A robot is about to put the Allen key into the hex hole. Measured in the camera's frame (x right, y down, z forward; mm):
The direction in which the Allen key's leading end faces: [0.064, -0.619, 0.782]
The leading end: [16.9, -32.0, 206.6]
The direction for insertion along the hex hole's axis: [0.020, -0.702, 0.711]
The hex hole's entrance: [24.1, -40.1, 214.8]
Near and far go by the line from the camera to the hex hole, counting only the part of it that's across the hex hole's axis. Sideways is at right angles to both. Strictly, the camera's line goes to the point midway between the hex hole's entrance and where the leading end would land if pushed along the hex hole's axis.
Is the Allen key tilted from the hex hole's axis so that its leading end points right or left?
right
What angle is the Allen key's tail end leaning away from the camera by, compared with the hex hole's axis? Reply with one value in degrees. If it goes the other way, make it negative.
-7
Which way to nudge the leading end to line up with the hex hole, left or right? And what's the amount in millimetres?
6.9 mm right
